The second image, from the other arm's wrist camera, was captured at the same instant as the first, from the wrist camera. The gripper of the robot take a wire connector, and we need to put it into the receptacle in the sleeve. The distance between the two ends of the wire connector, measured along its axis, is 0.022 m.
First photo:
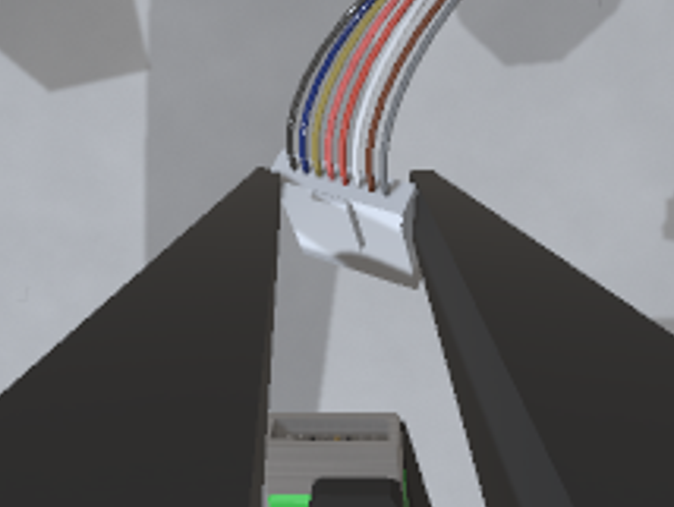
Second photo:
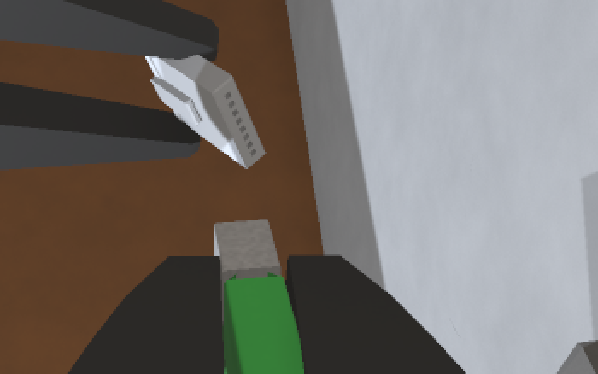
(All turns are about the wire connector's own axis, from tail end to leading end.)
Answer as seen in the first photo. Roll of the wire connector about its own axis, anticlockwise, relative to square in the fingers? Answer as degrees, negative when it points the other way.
-25
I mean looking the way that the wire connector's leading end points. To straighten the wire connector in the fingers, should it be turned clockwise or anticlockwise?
Anticlockwise
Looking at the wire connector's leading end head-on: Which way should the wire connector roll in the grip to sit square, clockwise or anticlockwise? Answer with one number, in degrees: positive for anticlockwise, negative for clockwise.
-25
